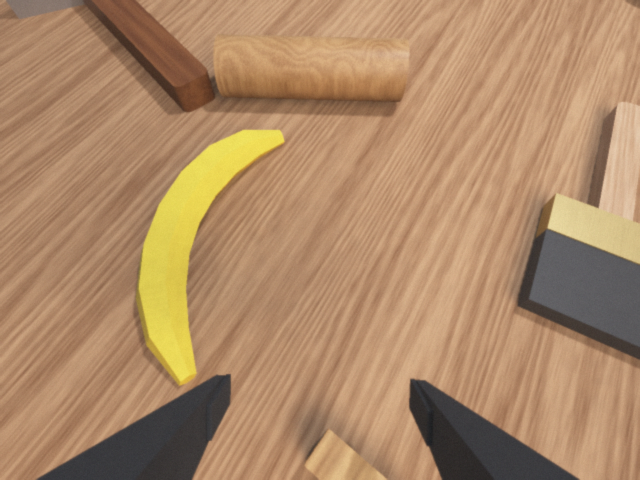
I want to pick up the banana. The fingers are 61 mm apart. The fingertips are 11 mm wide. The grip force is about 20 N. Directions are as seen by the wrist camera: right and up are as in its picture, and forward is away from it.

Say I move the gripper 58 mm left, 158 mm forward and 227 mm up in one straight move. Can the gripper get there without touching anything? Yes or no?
No

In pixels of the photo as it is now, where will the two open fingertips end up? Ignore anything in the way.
(207, 14) and (285, 15)

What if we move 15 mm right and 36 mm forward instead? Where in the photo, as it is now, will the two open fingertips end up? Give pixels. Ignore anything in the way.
(284, 354) and (422, 358)

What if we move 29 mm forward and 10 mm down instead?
(248, 383) and (391, 386)

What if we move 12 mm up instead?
(231, 354) and (409, 358)

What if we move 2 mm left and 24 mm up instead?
(226, 319) and (404, 323)
